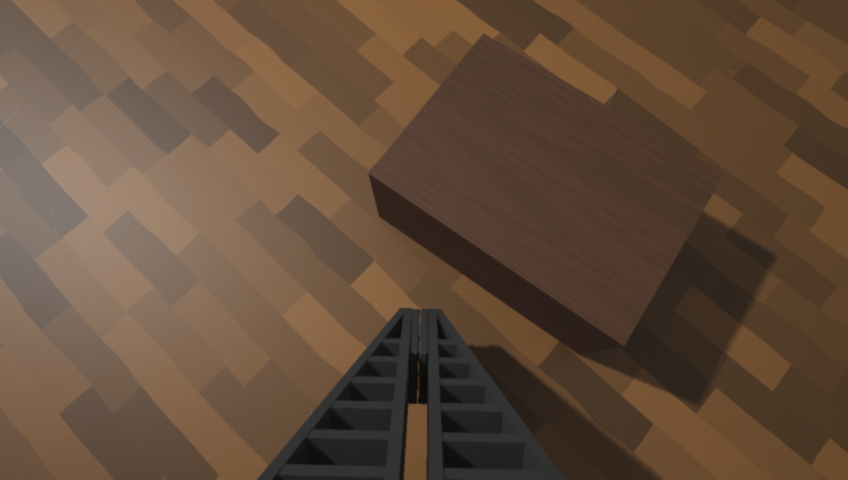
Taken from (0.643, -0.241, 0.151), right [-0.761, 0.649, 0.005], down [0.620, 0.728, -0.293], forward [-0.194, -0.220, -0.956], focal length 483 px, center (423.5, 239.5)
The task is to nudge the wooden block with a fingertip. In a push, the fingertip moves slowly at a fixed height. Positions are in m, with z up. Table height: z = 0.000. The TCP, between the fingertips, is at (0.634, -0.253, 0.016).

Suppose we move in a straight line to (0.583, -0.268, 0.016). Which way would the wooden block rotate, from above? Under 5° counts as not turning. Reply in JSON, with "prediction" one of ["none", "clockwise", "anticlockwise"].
{"prediction": "clockwise"}

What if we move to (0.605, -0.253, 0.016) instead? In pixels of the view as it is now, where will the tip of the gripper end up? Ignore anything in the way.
(495, 267)

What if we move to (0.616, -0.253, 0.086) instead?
(513, 197)
